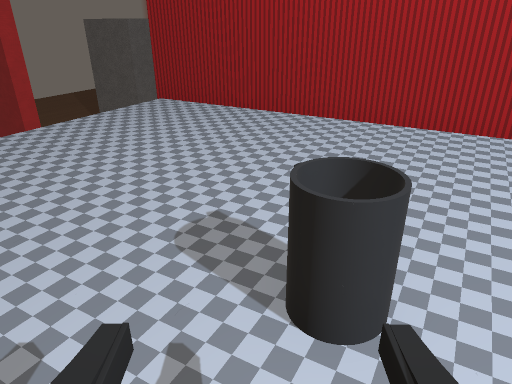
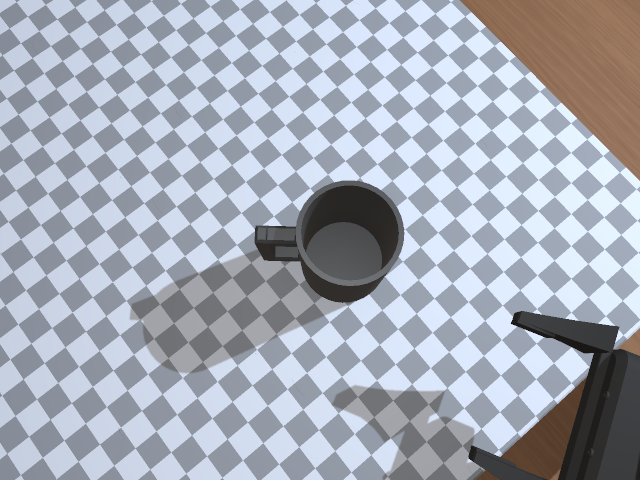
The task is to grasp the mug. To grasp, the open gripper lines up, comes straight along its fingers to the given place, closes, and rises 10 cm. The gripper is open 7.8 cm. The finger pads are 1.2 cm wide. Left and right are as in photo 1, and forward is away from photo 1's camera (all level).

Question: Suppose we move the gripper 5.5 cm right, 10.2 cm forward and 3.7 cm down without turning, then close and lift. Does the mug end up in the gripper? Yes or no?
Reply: Yes
